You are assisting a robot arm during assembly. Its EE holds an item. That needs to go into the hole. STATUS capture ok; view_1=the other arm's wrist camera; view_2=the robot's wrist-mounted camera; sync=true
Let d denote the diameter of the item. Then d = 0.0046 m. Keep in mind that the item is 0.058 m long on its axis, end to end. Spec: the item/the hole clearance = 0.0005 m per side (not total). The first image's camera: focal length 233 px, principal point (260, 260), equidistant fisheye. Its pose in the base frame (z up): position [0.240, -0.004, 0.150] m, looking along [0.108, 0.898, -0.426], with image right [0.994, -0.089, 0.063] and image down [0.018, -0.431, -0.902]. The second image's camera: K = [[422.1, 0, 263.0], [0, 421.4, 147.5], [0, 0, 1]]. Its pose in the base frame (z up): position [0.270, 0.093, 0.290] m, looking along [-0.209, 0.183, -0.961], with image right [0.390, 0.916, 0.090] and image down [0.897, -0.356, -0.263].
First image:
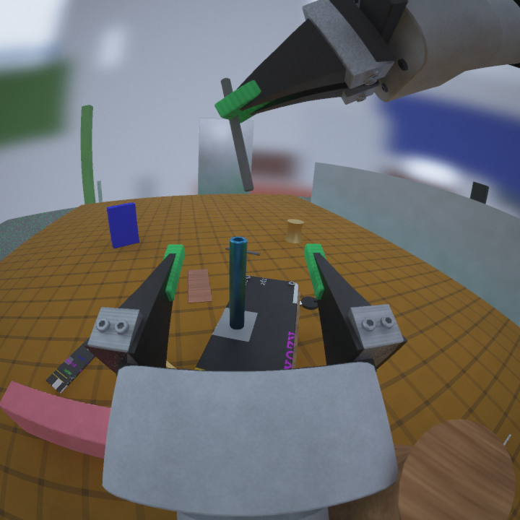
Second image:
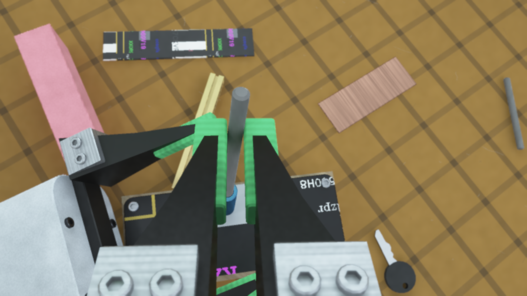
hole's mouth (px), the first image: (238, 239)
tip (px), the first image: (249, 191)
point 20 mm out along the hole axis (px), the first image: (239, 199)
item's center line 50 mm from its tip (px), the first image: (228, 92)
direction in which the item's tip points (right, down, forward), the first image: [0.20, 0.94, 0.29]
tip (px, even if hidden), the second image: (226, 192)
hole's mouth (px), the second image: (227, 190)
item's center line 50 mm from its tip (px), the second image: (238, 111)
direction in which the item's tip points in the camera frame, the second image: [-0.14, 0.53, 0.84]
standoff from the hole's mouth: 24.5 mm
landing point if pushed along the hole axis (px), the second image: (226, 201)
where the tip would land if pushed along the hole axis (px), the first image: (246, 240)
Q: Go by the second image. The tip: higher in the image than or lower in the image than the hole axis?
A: lower
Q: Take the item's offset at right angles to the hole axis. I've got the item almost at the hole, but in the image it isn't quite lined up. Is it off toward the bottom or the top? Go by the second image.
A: bottom
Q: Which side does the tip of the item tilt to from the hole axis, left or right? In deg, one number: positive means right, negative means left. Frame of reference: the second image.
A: -3
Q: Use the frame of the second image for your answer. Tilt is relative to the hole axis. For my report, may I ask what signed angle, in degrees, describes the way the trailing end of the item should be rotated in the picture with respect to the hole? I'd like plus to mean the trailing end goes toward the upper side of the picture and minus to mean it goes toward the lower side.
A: -17°
